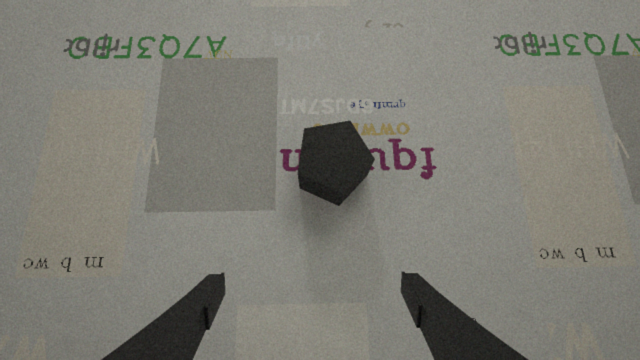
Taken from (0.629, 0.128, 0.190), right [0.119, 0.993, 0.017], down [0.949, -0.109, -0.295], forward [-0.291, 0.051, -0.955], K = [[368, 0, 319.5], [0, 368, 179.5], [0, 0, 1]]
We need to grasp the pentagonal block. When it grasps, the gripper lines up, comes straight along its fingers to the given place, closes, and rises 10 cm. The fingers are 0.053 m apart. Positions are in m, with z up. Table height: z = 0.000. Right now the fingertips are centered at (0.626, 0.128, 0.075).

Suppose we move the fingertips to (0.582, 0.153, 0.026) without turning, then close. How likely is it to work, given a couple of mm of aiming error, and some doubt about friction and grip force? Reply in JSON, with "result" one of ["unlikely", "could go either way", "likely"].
{"result": "unlikely"}
